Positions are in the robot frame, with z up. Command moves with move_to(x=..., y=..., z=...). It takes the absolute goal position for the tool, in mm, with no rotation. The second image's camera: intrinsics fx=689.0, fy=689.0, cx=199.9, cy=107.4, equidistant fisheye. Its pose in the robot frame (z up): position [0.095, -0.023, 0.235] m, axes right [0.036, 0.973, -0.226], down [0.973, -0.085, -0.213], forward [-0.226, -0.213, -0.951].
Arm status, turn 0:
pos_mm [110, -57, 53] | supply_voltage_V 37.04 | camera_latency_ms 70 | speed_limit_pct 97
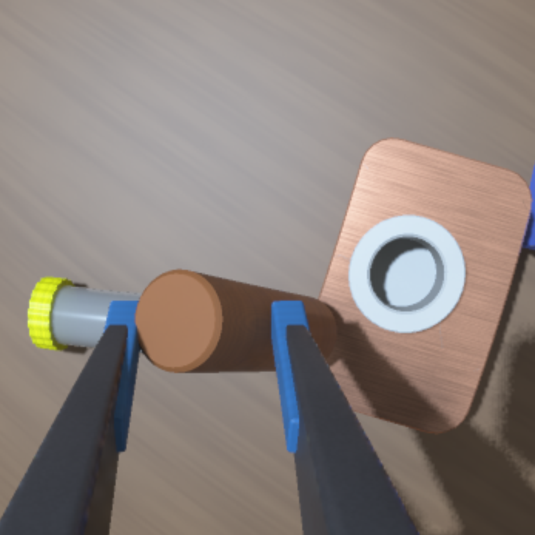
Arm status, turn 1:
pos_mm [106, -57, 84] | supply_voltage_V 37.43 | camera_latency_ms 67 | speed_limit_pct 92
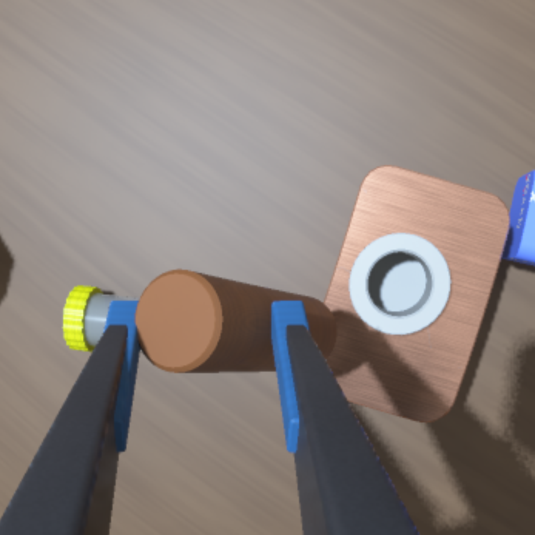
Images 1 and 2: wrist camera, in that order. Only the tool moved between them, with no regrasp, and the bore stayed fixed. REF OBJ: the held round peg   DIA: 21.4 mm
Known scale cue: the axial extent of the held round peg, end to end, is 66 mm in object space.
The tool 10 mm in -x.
move_to(x=96, y=-57, z=84)

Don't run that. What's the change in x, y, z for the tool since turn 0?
[-4, 0, 31]
